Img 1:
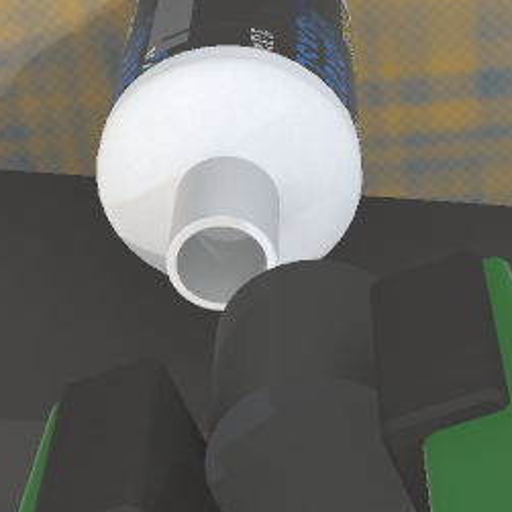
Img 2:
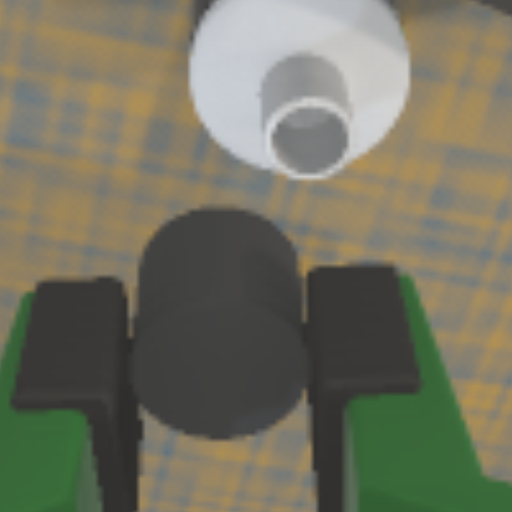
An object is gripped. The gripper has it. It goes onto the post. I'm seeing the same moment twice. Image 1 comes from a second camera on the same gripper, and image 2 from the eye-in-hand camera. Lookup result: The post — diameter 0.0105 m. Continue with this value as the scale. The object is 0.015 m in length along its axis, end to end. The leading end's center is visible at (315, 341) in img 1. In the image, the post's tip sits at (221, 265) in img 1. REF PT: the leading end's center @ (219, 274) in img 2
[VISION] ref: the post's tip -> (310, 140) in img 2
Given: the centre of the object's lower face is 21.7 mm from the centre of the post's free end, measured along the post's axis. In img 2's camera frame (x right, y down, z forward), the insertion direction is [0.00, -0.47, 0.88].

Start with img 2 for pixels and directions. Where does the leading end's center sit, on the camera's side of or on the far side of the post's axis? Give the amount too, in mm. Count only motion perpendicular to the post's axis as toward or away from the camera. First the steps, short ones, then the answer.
Img 2: leading end at (219, 274), post at (310, 140)
Img 1: leading end at (315, 341), post at (221, 265)
Let g be the gap along the axis, d the offset away from img 2's camera, and s the offset to the right in img 2
s ≈ -10.5 mm
In img 2 it looks 11.7 mm out along the axis: 0.47 g + 0.88 d + 0.07 s = 11.7
In img 1 it looks 5.5 mm out along the axis: 0.54 g - 0.74 d + 0.41 s = 5.5
Solving: g = 21.7 mm, d = 2.6 mm
=> 2.6 mm to the far side

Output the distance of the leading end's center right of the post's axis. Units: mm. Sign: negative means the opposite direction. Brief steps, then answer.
Leading end at (219, 274), post at (310, 140)
Gap along the axis ≈ 21.7 mm
Pushed straight on, it lands at (218, 167)
Its miss has a component of 92.9 px left
Scale that way ≈ 8.88 px/mm
Offset = 92.9 / 8.88 = 10.5 mm
=> -10.5
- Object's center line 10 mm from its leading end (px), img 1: (316, 419)
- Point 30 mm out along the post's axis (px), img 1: (203, 472)
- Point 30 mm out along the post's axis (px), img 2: (331, 294)
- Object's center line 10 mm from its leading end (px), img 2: (219, 335)
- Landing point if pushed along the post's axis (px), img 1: (313, 206)
